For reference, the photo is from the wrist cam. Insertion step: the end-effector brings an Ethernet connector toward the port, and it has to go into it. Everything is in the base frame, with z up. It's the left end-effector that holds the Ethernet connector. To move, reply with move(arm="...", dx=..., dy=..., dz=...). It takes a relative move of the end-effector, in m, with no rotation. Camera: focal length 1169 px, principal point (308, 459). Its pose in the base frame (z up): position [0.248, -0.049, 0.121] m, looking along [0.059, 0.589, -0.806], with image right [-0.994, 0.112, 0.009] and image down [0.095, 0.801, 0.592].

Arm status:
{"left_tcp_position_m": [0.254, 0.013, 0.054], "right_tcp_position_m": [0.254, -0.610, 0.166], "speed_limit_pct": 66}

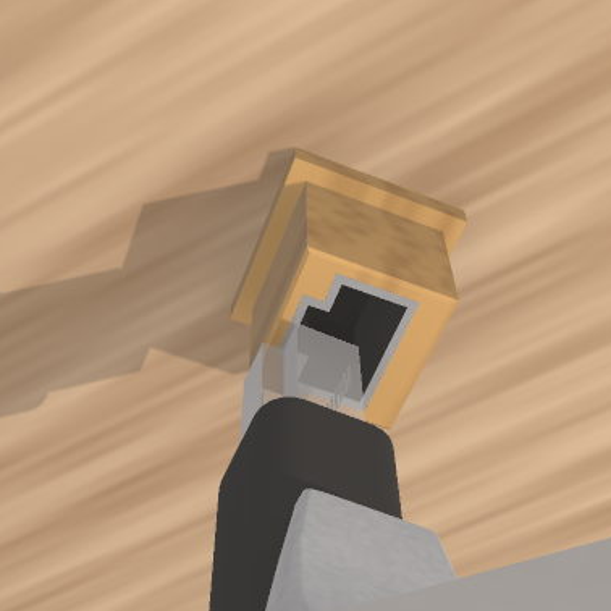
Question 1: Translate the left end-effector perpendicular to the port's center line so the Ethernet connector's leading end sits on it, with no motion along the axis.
move(arm="left", dx=-0.005, dy=-0.002, dz=0.000)
